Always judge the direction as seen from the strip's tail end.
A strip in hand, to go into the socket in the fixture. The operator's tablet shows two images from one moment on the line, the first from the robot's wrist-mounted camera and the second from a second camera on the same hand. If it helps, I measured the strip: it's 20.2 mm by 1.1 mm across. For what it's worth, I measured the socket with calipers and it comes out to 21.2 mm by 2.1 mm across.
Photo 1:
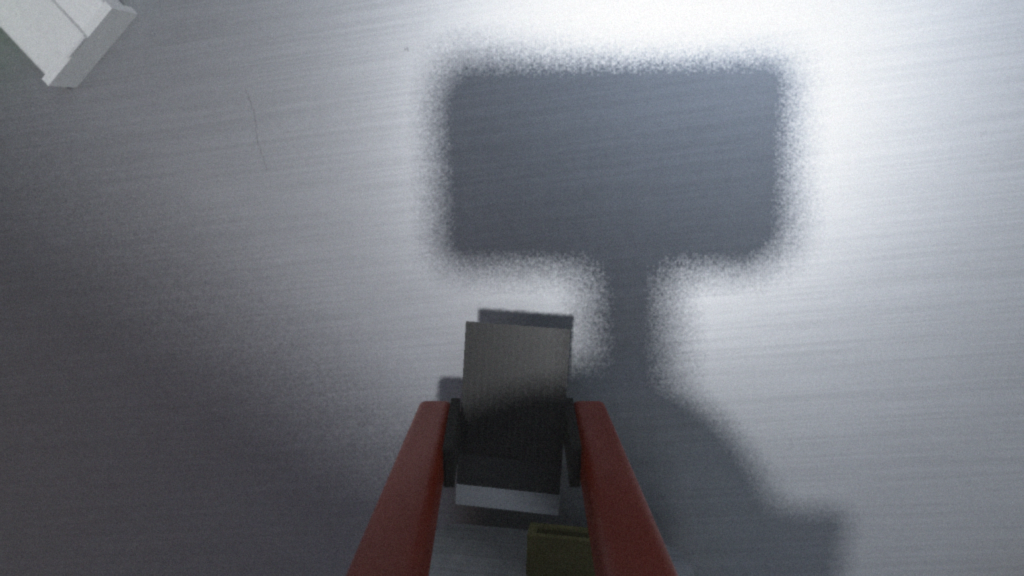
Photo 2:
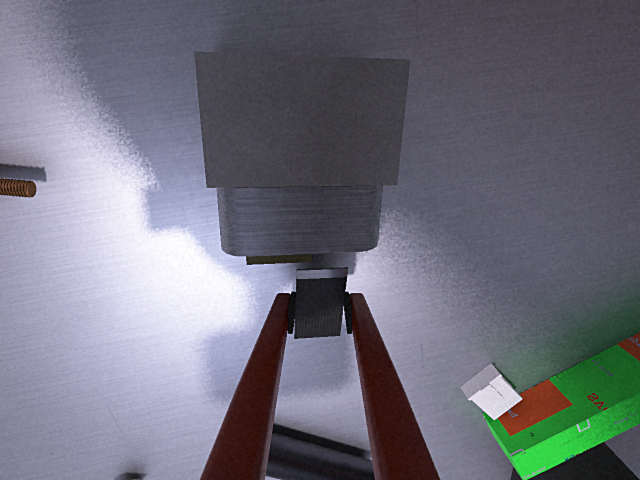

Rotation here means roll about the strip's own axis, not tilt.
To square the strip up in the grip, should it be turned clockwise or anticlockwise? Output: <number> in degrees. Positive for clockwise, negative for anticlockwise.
-9
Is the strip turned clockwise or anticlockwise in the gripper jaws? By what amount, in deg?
clockwise, 9°
